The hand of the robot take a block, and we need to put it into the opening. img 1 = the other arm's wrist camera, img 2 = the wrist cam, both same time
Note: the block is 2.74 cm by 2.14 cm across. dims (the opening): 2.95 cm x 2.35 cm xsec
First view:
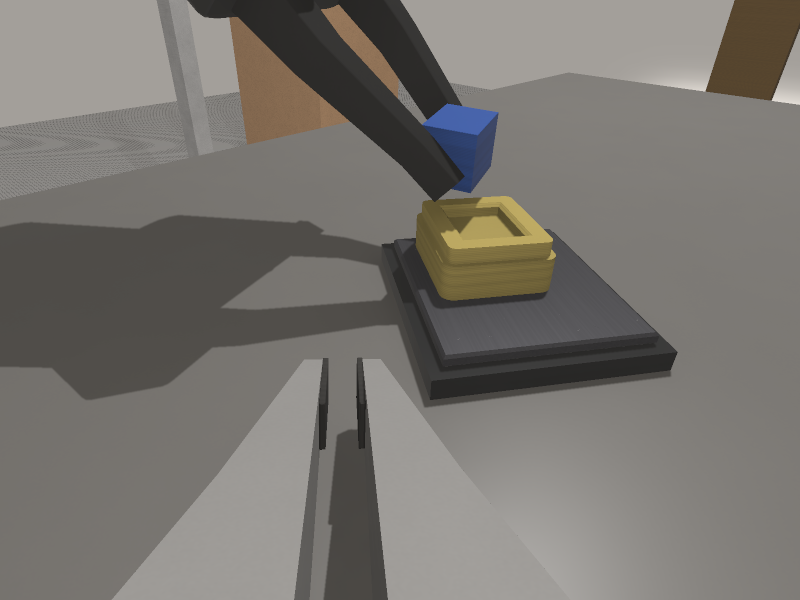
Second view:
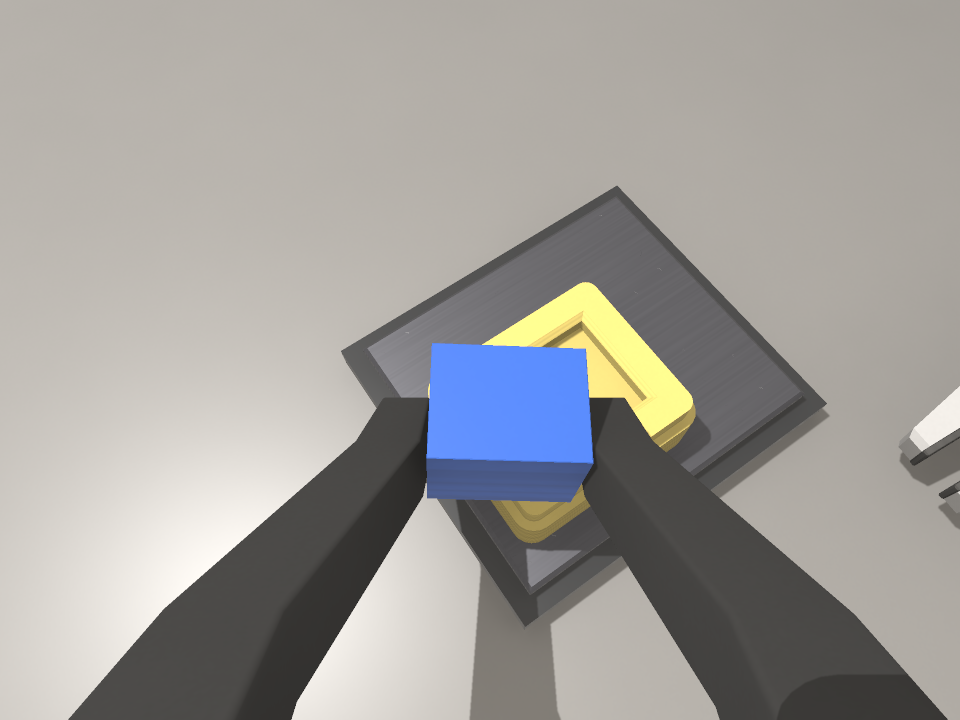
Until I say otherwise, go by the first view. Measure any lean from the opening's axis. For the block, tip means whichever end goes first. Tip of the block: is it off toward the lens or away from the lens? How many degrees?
Away from the lens, 6°
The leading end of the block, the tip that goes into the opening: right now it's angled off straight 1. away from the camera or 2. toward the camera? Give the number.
1
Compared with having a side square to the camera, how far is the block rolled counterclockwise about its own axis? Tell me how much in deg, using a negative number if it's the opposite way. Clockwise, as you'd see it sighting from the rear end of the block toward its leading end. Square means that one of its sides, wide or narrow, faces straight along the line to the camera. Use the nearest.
-17
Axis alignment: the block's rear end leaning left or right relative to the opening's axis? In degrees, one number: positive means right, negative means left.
+1
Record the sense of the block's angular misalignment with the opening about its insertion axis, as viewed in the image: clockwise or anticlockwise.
clockwise
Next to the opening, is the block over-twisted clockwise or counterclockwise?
clockwise
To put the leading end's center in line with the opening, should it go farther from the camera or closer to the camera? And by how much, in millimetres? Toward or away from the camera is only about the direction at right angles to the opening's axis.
closer, 17.8 mm
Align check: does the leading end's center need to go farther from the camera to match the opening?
no
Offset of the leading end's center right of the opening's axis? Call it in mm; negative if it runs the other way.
-12.5
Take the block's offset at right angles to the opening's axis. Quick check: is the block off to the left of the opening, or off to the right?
It's off to the left.
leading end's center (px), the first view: (455, 174)
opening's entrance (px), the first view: (483, 219)
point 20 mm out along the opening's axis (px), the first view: (489, 168)
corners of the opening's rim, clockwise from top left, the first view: (443, 206), (498, 203), (527, 234), (465, 238)
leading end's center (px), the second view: (499, 447)
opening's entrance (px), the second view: (562, 390)
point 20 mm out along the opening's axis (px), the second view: (569, 351)
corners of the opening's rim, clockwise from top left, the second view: (476, 385), (582, 317), (648, 395), (539, 469)
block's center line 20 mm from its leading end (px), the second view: (508, 406)
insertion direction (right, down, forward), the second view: [0.03, 0.42, 0.91]
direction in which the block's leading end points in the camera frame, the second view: [-0.06, 0.46, 0.89]
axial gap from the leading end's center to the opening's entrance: 11.1 mm
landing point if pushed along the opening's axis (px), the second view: (499, 463)
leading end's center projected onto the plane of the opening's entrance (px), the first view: (453, 200)
